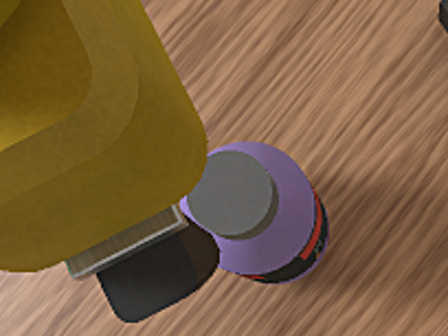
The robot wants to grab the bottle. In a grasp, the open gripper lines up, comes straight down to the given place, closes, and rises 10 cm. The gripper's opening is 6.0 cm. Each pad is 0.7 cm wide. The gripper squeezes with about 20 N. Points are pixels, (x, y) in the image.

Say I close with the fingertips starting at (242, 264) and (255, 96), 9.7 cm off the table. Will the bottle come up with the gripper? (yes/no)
yes
